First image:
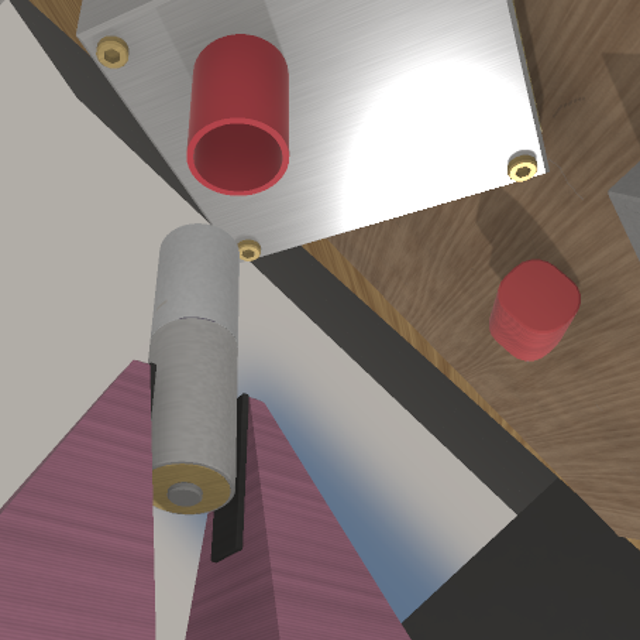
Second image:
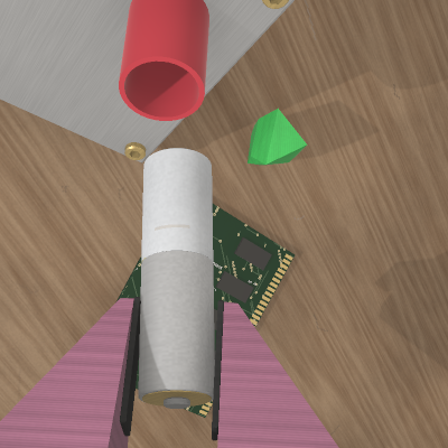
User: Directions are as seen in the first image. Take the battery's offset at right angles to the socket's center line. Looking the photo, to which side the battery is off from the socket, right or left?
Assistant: Left
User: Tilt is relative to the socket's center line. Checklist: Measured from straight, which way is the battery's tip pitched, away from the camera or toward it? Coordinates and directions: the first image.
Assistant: The tip is pitched 8° away from the camera.
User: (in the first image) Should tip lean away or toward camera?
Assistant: toward
